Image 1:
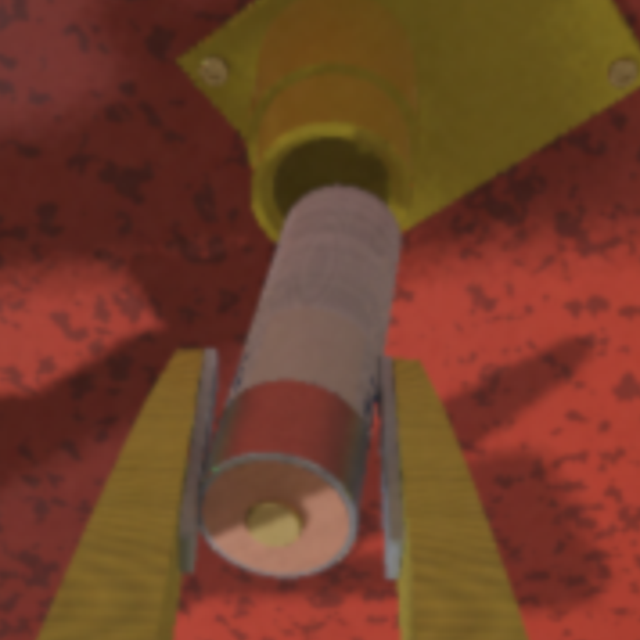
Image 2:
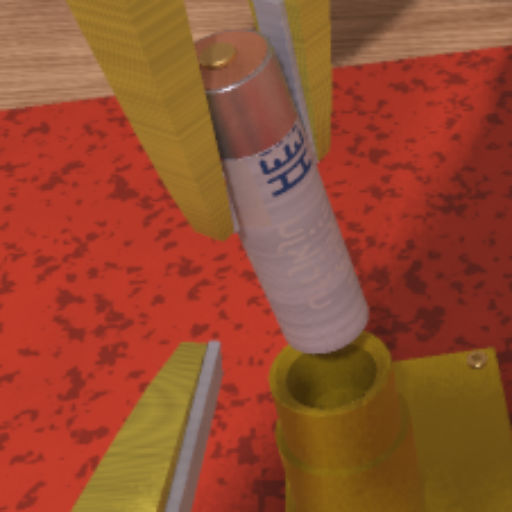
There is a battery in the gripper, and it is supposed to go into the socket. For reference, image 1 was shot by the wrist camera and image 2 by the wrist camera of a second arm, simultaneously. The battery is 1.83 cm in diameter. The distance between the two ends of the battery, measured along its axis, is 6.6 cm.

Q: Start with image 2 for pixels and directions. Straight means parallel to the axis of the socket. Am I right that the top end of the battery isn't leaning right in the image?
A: Yes
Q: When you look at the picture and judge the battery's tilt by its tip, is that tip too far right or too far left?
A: The tip is too far right.
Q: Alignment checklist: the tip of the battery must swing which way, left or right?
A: left
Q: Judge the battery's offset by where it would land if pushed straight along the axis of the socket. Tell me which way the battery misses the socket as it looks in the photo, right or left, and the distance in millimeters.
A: Right, 1.5 millimeters
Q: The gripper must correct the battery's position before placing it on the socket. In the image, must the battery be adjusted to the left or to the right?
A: To the left
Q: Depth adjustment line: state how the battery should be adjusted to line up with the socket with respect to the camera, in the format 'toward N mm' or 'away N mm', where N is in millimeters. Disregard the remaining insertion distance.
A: toward 1.2 mm
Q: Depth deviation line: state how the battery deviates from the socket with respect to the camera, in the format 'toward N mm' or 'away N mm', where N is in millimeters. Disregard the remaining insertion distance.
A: away 1.2 mm
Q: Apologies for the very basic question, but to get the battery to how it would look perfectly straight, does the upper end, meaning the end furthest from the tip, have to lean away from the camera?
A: Yes
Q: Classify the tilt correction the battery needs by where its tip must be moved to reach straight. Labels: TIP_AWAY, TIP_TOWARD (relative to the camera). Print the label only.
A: TIP_TOWARD
